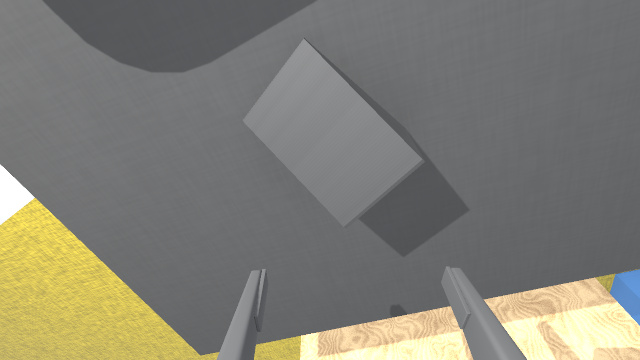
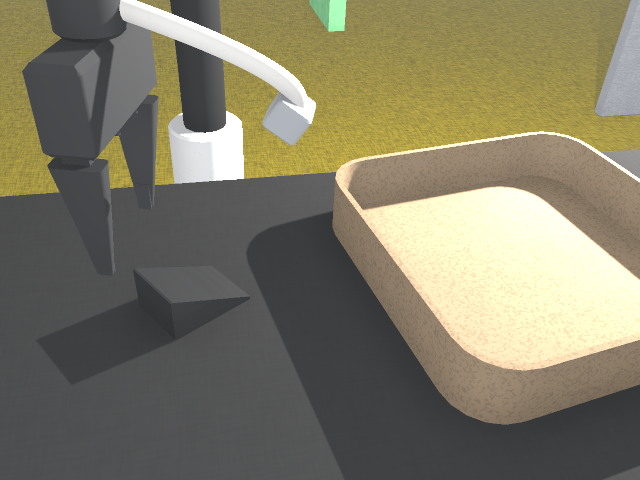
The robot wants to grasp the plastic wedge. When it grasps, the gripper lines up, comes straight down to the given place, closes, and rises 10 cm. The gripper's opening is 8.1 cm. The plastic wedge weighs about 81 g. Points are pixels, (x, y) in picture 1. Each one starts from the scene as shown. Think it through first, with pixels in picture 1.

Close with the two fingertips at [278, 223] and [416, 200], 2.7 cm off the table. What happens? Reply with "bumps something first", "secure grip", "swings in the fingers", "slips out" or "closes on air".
Way in: clear.
The fingers overlap it by 1.2 cm from their tips.
They meet a corner or a slope.
That's too steep for friction to hold.
Answer: slips out

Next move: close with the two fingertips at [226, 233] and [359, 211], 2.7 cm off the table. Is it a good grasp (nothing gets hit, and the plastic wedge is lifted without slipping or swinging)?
Way in: a finger hits the plastic wedge at [362, 215].
Answer: No.
